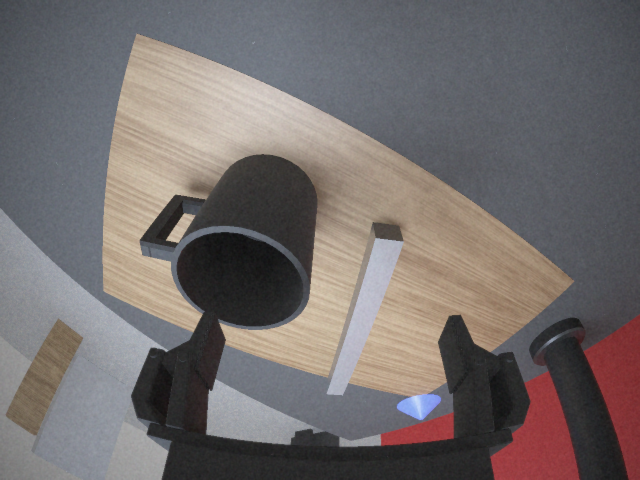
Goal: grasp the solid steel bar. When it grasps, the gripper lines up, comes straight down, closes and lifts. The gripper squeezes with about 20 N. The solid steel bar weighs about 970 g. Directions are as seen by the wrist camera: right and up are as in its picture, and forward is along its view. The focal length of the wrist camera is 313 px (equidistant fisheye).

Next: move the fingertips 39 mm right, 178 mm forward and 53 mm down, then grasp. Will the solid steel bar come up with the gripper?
Yes.
